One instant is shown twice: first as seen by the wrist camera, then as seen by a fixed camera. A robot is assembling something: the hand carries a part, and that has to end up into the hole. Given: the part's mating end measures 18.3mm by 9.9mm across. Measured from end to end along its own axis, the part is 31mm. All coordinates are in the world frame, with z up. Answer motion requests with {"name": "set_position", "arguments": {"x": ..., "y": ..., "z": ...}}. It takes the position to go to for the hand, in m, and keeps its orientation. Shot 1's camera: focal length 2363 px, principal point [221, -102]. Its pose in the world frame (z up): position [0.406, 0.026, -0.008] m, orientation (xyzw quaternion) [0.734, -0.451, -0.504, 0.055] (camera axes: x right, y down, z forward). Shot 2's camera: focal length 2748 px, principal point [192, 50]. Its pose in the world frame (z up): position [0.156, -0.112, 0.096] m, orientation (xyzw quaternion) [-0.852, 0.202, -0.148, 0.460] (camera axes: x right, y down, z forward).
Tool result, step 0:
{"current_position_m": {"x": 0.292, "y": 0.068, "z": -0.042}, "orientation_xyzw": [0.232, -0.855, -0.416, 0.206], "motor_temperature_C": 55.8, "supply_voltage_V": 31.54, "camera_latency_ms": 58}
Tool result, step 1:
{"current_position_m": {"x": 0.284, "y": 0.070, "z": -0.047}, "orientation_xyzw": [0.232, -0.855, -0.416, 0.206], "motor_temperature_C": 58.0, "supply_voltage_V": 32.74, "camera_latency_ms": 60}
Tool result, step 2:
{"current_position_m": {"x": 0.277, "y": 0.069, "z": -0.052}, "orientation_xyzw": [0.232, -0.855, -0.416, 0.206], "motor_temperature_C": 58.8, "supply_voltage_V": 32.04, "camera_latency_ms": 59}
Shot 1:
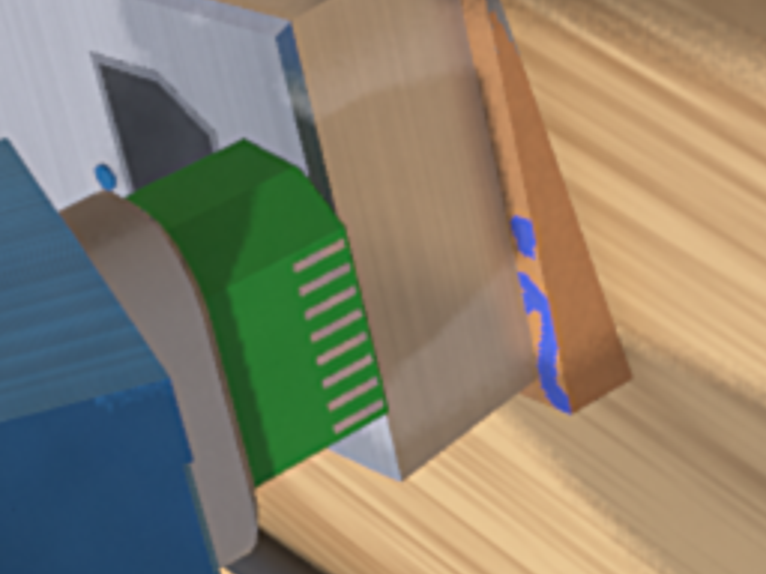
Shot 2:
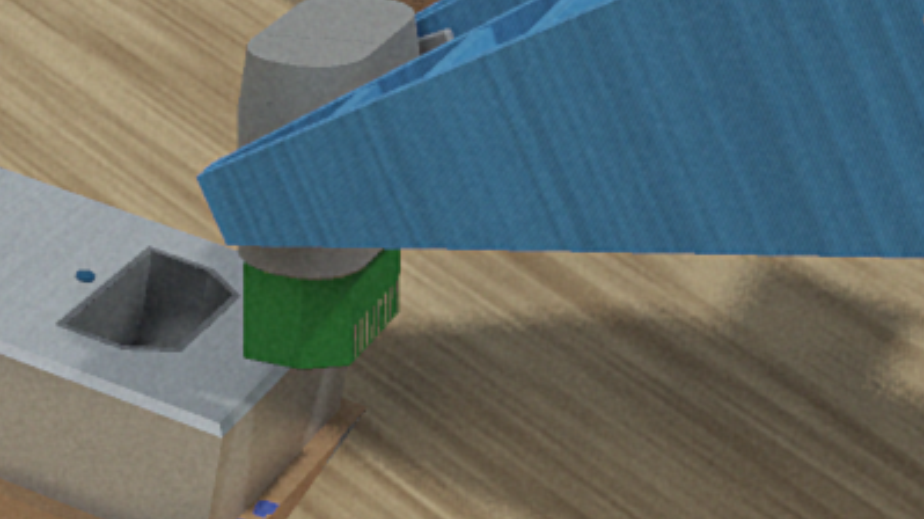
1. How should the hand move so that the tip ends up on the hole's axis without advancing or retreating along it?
{"name": "set_position", "arguments": {"x": 0.266, "y": 0.083, "z": -0.052}}
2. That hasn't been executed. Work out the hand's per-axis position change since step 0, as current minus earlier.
{"x": -0.015, "y": 0.001, "z": -0.010}
